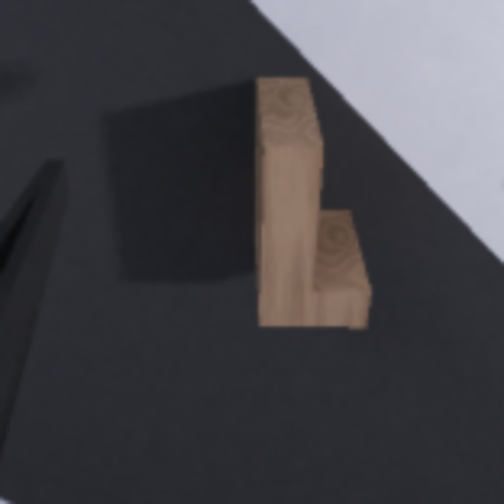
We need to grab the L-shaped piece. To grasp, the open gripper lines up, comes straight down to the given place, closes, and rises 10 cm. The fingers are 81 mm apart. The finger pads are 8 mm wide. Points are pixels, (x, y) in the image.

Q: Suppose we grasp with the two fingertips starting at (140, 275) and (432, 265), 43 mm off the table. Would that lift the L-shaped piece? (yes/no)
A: no
